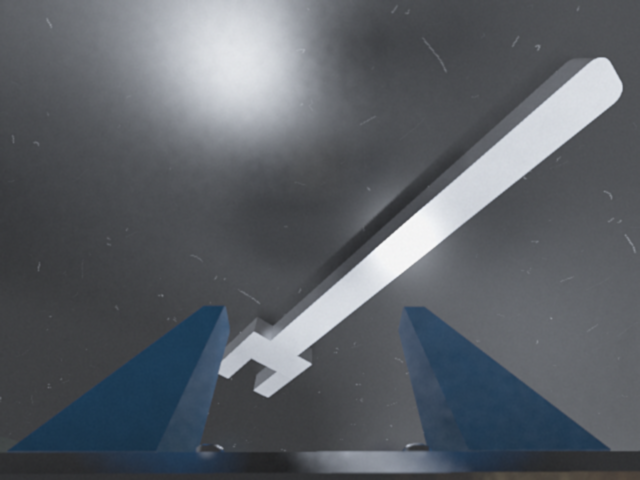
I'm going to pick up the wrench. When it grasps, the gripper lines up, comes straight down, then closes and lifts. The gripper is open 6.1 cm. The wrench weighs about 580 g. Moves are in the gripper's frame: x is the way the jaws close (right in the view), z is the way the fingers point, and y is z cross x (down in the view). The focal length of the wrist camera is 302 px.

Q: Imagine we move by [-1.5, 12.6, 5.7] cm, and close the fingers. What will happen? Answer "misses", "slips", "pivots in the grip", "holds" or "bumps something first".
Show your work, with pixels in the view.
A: Open fingertips: [251, 386] and [335, 386]
Their height above the table: 0.7 cm
Way in: clear.
The fingers overlap it by 0.5 cm from their tips.
Width at the pads: 2.0 cm
Once gripped, the pads press on it about 20° from head-on.
Weight: about 580 g
Center of mass: [356, 280], 11.2 cm horizontally from the middle of where it's gripped
That's more twist than the pads can resist.
Answer: pivots in the grip
